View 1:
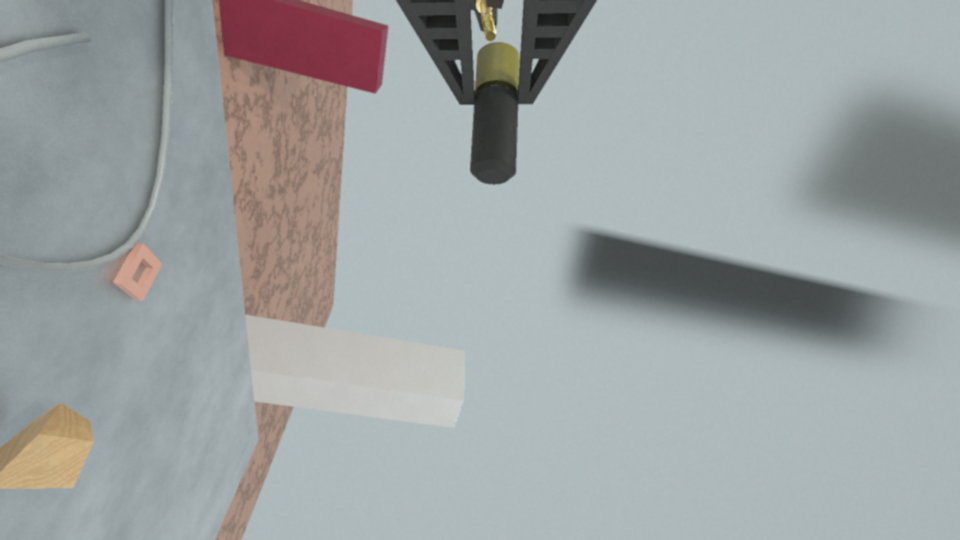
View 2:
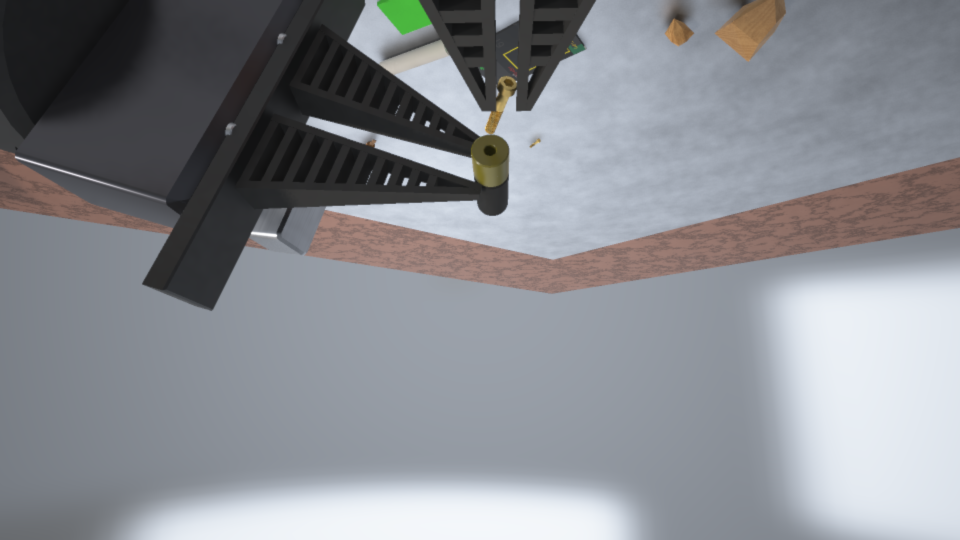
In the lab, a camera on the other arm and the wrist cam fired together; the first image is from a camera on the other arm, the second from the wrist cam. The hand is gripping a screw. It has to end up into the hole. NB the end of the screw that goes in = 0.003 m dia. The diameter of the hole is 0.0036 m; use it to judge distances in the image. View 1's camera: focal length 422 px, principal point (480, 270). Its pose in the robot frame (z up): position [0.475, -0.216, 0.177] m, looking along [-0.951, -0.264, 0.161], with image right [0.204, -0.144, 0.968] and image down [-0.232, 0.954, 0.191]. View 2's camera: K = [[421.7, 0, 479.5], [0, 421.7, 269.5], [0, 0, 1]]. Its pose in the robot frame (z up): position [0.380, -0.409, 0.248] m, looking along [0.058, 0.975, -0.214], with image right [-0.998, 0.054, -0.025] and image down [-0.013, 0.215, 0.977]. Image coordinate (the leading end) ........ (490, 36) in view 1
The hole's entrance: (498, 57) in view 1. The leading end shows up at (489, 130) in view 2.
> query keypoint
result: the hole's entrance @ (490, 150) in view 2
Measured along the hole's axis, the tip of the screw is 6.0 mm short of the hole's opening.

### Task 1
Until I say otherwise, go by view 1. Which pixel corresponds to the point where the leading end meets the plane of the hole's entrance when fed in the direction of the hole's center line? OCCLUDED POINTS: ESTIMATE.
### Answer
(489, 55)
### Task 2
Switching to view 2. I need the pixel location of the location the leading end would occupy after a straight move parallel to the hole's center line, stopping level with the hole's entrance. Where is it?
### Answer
(490, 143)
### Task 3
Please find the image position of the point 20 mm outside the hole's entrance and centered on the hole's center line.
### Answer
(487, 102)
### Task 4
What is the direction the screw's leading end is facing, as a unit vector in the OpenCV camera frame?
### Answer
[-0.25, 0.37, 0.89]
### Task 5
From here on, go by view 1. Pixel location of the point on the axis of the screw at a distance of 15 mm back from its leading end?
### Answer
(484, 4)
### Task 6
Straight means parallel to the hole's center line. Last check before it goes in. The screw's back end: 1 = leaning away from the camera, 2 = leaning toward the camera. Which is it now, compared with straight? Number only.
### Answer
1
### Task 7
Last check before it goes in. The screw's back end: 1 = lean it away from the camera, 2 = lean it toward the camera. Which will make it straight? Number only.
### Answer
2
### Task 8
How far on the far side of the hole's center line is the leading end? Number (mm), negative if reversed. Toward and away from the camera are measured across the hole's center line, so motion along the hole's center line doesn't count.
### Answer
-0.4
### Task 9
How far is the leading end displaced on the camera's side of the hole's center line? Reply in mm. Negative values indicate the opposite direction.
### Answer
0.4
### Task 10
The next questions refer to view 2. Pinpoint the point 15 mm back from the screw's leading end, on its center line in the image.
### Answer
(506, 89)
